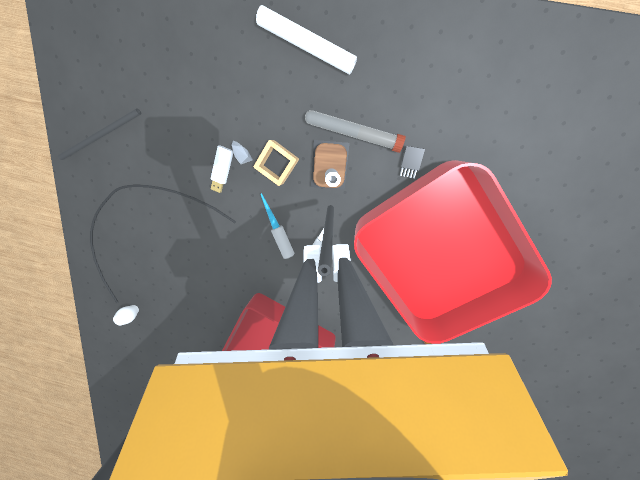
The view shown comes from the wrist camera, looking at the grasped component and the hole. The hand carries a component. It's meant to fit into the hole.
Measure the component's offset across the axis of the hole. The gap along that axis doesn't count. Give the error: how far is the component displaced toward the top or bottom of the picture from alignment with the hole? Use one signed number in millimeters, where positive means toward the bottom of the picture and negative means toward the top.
+27 mm
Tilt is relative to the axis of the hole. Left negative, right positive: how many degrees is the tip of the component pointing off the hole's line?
4°
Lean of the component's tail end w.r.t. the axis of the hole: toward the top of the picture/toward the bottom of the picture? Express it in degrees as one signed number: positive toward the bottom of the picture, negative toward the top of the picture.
0
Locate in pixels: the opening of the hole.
(333, 179)
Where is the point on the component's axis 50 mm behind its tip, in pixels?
(329, 223)
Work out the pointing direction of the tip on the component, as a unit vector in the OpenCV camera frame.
[0.05, -0.34, 0.94]
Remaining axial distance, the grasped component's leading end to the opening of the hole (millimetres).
Unclear when looking along the axis: about 0 to 16 mm. A look from the side would settle it.
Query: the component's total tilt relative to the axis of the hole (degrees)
4 degrees
